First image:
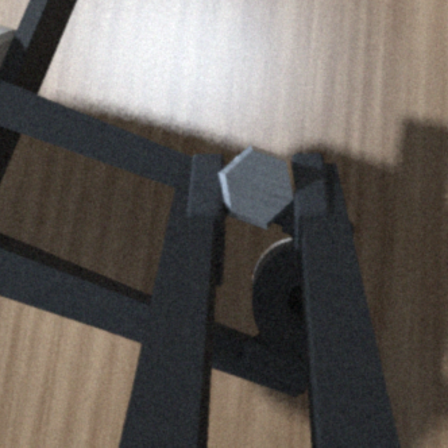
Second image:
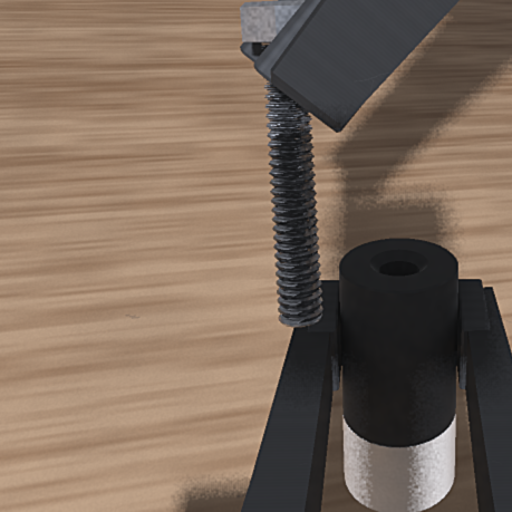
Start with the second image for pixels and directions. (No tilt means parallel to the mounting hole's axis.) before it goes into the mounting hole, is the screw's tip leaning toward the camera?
yes

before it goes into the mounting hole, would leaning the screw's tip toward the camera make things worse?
yes

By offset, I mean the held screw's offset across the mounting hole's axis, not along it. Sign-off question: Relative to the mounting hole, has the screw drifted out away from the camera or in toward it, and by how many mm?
In toward the camera, 22.9 mm

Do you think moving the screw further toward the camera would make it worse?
Yes

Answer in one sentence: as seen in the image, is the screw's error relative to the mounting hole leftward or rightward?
Its error is leftward.
